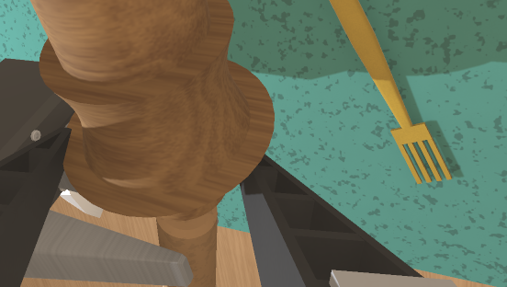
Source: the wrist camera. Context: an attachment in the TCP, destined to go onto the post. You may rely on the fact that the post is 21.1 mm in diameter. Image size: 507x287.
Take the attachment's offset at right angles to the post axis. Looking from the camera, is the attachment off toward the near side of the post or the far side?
Near side
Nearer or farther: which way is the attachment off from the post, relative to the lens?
Nearer
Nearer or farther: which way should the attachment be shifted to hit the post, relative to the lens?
Farther
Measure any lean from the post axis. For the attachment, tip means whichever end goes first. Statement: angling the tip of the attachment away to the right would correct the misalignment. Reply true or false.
false
